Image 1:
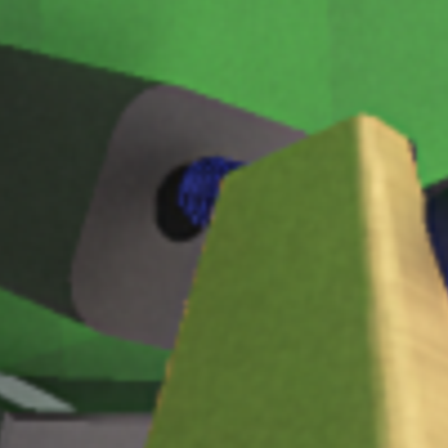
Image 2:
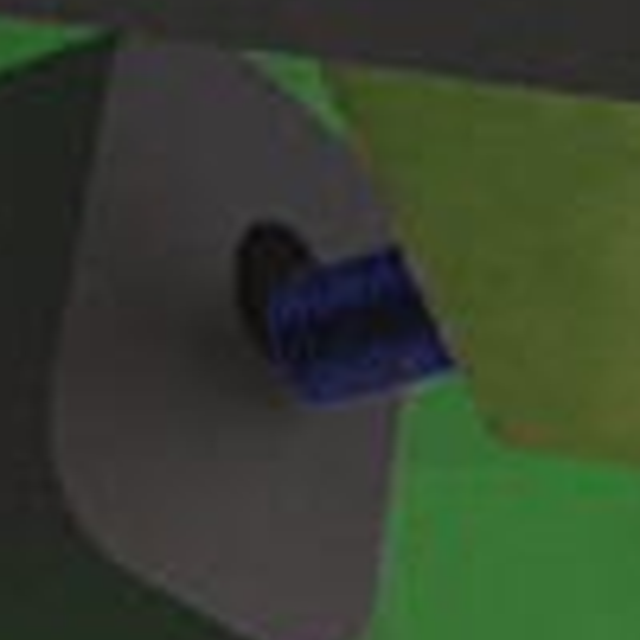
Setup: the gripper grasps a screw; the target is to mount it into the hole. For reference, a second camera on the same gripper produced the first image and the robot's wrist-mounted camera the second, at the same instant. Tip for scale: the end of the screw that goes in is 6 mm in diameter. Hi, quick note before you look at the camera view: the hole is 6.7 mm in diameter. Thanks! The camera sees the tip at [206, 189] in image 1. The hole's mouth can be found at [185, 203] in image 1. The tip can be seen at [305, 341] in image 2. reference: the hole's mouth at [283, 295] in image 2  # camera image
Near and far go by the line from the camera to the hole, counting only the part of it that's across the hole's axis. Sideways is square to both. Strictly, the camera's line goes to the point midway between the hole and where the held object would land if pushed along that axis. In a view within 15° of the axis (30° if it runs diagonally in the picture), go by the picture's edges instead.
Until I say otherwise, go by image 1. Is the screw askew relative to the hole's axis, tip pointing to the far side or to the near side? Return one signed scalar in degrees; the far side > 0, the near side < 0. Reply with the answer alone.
2

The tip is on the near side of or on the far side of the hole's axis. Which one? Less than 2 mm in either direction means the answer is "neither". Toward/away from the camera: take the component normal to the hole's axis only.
neither

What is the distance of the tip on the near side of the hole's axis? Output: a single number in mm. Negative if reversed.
-2
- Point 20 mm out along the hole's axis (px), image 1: [356, 258]
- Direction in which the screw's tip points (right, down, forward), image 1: [-0.60, -0.09, 0.79]
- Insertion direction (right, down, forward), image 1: [-0.63, -0.11, 0.77]
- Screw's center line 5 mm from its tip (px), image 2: [393, 315]
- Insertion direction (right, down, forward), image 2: [-0.83, 0.07, 0.56]
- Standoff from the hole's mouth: 0 mm
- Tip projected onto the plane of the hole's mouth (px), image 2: [301, 342]
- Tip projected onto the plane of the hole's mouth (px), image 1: [204, 189]

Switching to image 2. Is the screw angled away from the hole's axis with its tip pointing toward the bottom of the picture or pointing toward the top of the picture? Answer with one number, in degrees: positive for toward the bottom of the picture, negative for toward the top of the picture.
1
